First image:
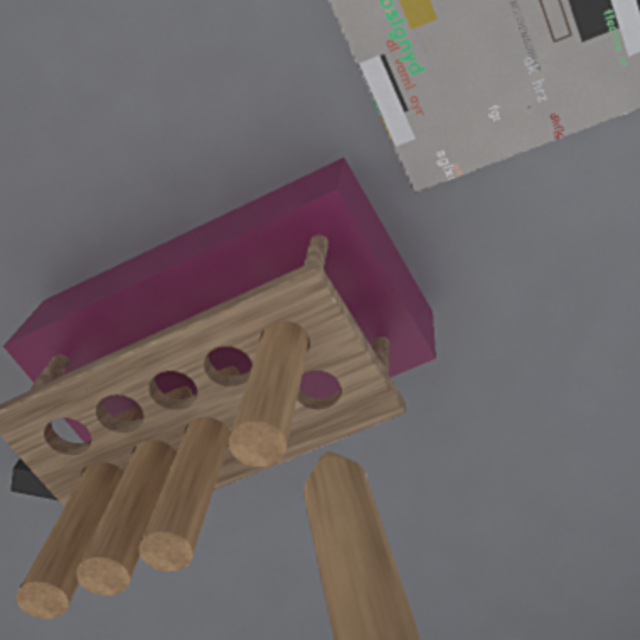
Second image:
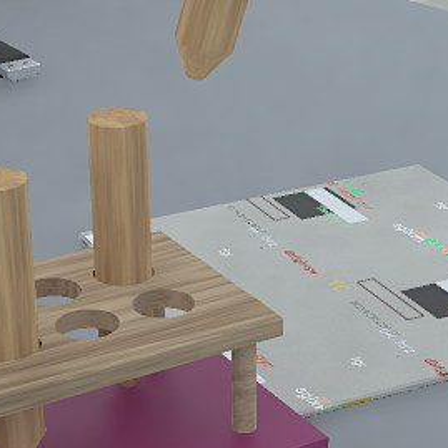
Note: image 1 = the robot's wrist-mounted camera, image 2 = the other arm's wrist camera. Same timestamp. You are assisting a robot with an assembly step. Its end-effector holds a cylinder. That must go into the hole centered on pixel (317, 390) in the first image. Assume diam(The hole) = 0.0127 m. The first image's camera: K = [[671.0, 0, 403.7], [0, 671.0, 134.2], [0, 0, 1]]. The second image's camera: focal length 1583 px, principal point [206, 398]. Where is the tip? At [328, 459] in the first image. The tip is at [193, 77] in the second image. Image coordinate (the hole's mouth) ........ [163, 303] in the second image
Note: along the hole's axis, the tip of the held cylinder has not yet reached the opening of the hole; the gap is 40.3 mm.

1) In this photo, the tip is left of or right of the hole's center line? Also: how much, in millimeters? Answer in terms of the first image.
right, 4.7 mm
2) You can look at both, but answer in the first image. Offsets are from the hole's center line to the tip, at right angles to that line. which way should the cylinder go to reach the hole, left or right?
left
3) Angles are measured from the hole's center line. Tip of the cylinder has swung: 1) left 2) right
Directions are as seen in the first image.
1
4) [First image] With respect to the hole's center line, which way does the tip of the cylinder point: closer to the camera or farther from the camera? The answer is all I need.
farther
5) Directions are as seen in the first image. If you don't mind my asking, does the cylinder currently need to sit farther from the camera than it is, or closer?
farther
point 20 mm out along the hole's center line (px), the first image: [307, 450]
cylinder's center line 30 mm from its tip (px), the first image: [365, 596]
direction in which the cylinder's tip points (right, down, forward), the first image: [-0.29, -0.26, 0.92]
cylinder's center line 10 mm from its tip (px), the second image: [208, 28]
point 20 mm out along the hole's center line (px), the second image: [160, 210]
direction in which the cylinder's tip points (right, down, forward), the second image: [-0.28, 0.87, 0.41]
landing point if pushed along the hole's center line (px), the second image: [196, 264]
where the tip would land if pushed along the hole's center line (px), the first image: [345, 332]
